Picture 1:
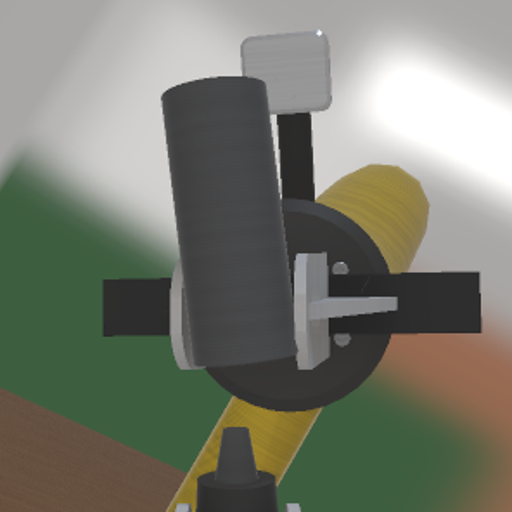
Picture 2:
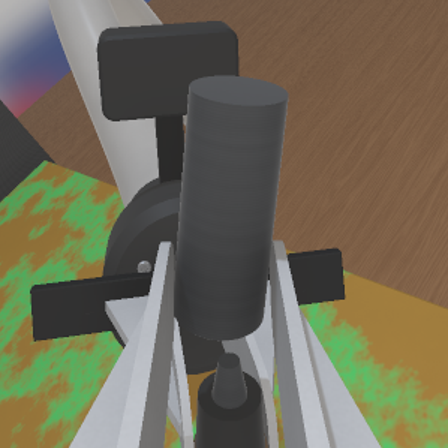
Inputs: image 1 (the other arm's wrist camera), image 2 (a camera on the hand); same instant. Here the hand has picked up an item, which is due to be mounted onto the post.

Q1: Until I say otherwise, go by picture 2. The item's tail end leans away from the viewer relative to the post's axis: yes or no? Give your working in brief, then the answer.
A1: If it were straight, the item would be seen about 52° from end-on
It's seen about 54° from end-on
Its tail end leans 54 - 52 = 2° away from the viewer, so its leading end points toward the viewer
Final answer: Yes
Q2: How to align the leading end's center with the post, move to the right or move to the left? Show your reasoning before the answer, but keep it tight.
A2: Leading end at (217, 309), post at (229, 360)
Gap along the axis ≈ 12.7 mm
Pushed straight on, it lands at (218, 359)
Its miss has a component of 10.2 px to the left
Scale that way ≈ 4.59 px/mm
Offset = 10.2 / 4.59 = 2.2 mm
Final answer: Right
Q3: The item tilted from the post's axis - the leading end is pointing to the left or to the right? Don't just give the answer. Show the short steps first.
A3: Leading end at (217, 309)
30 mm back along its center line: (230, 179)
If it were straight, that would be at (215, 181)
The difference has a component of 15.0 px to the right
At about 4.97 px/mm, that's 15.0 / 4.97 = 3.0 mm
Its tail end leans asin(3.0 / 30) = 6° that way, so its leading end points to the left
Final answer: Left
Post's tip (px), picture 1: (235, 428)
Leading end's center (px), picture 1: (246, 358)
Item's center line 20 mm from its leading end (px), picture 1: (232, 248)
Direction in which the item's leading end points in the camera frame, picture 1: [0.12, 0.99, -0.04]
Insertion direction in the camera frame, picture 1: [0.02, 1.00, -0.06]
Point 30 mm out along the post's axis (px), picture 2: (227, 238)
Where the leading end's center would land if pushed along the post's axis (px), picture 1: (247, 429)
